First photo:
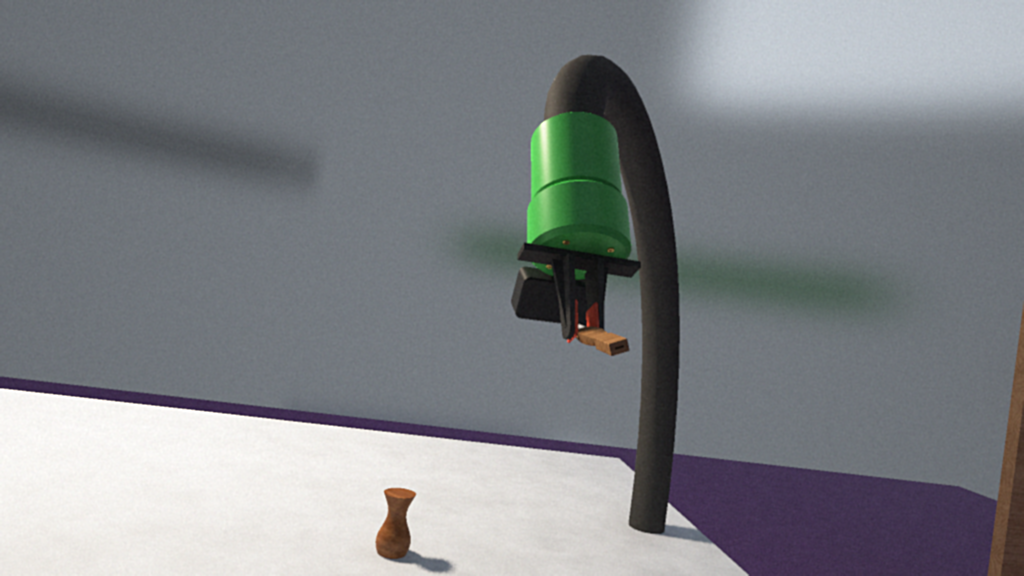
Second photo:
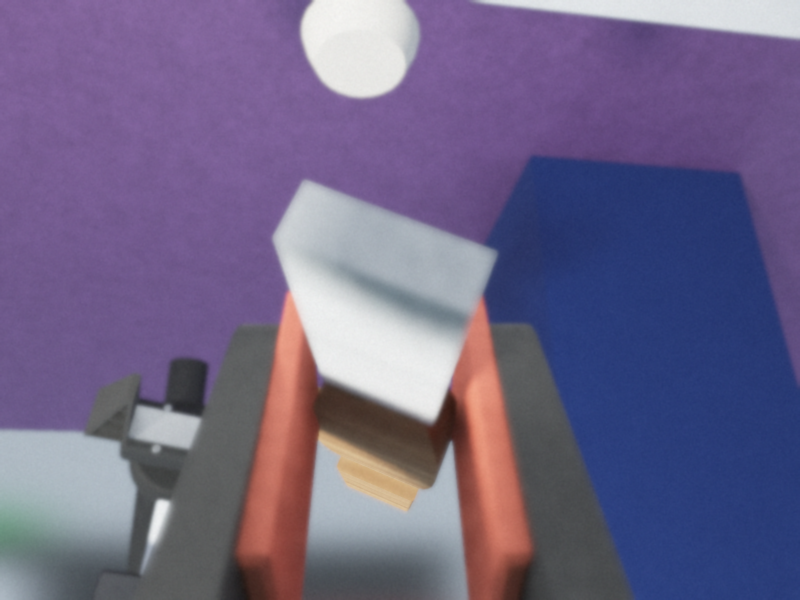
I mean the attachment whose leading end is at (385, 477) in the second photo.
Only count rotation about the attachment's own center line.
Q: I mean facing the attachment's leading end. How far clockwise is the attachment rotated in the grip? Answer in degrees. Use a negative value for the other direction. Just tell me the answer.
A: -23
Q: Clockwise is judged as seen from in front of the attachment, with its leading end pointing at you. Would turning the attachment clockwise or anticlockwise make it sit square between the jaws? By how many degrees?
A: Clockwise, 23 deg
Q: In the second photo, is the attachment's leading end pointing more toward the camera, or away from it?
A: Away
